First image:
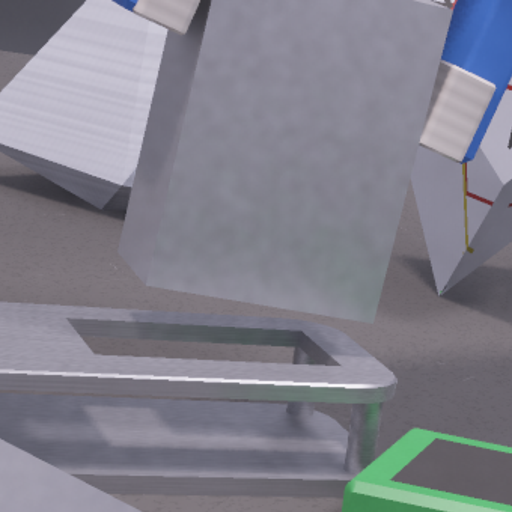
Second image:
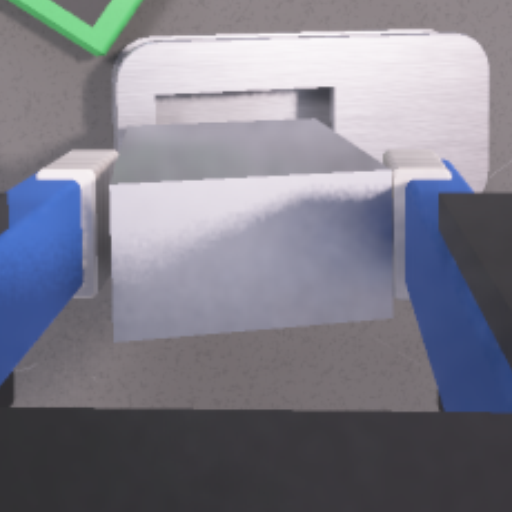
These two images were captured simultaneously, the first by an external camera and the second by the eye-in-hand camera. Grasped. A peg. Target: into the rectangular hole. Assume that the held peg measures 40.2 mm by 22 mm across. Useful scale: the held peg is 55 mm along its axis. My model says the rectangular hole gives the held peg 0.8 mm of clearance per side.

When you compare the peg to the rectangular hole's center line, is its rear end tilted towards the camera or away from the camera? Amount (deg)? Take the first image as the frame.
0°
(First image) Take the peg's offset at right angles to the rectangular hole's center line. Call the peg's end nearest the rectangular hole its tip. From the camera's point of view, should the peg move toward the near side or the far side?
Toward the near side.
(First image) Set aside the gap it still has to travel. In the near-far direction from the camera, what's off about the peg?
It's too far from the camera.
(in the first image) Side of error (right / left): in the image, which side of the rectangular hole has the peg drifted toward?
Right
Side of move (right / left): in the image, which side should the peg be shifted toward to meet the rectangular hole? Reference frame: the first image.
Left
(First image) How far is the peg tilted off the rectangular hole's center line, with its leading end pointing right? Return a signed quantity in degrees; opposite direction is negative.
-6
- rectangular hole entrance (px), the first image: [203, 342]
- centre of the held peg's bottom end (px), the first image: [245, 287]
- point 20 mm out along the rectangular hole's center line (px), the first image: [217, 227]
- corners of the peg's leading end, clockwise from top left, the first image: [117, 251], [334, 289], [373, 323], [145, 285]
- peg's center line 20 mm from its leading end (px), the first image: [272, 176]
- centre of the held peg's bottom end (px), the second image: [224, 172]
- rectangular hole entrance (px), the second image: [248, 142]
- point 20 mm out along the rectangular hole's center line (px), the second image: [270, 160]
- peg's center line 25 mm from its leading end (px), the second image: [235, 201]
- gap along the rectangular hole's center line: 9 mm
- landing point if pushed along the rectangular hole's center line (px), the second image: [216, 163]
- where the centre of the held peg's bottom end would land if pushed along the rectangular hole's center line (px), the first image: [239, 337]
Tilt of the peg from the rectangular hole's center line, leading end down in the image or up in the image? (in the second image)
down
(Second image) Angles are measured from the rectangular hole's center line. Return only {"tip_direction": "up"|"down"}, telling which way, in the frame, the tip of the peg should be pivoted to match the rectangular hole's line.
{"tip_direction": "up"}
